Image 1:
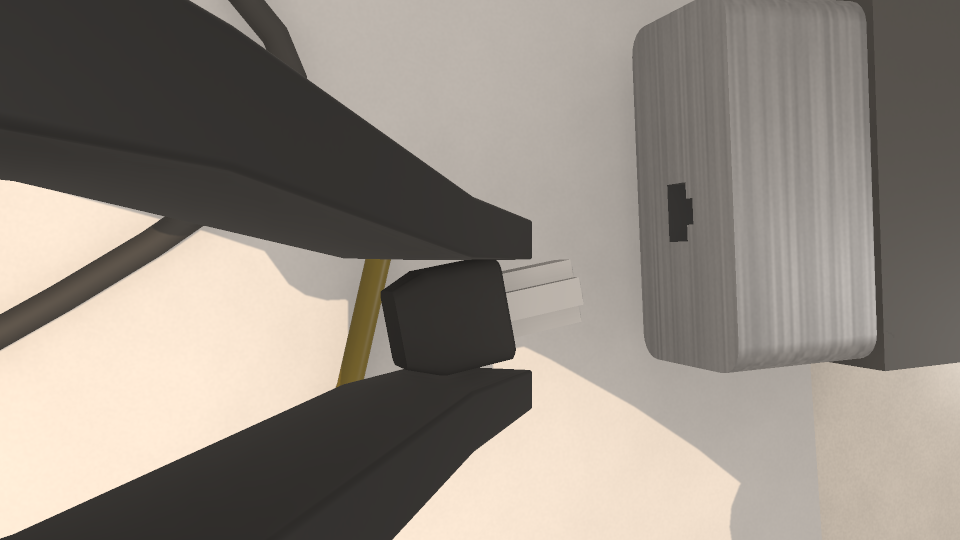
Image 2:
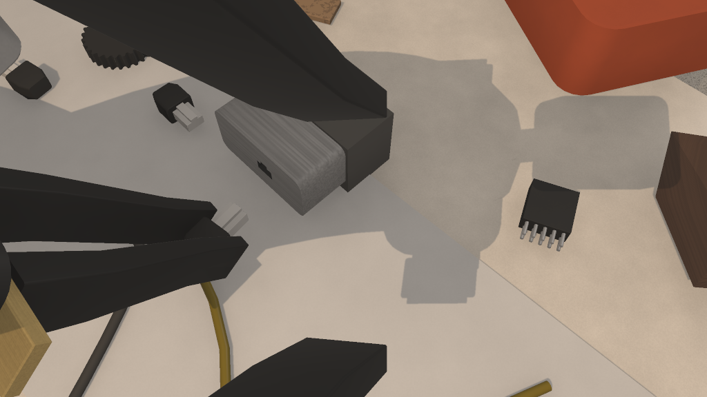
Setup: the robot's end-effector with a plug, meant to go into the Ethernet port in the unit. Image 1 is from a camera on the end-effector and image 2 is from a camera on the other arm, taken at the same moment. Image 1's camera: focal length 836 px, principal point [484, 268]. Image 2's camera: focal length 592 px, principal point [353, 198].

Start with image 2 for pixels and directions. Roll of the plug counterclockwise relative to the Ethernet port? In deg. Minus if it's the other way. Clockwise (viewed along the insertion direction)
1
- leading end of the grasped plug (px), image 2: [239, 210]

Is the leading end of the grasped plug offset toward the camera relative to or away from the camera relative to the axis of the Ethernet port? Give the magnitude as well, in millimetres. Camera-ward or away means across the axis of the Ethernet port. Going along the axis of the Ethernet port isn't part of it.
toward, 12 mm

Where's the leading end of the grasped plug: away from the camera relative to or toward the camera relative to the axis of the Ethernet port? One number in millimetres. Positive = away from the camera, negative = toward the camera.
-12
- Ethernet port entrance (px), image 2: [264, 170]
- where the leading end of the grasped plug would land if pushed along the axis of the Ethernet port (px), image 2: [280, 179]
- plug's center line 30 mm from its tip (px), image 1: [416, 324]

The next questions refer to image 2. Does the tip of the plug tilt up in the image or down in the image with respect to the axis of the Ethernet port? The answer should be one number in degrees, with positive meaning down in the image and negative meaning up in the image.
-7

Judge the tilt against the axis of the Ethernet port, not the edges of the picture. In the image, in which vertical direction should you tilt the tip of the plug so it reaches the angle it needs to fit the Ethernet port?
Down
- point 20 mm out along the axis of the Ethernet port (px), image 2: [236, 191]
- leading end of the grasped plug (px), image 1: [569, 289]

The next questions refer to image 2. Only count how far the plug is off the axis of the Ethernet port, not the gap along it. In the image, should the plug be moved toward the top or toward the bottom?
Top

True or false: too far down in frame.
True
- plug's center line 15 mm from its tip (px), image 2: [219, 230]
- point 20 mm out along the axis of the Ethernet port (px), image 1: [588, 215]

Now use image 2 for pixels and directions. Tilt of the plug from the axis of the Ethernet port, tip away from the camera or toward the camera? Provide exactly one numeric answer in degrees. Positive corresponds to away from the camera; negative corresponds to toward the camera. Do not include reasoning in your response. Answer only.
5

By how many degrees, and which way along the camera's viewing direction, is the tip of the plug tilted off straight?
5° away from the camera
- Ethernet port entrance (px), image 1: [677, 212]
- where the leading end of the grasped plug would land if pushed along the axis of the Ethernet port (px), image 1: [696, 281]
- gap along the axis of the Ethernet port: 28 mm

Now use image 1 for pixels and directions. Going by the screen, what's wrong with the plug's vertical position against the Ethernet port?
It's low

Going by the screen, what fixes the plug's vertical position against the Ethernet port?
Bring it higher

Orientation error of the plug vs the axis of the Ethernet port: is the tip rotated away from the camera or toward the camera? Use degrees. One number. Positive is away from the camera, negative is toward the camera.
1

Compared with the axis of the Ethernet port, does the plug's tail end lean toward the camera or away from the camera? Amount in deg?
toward, 1 degree
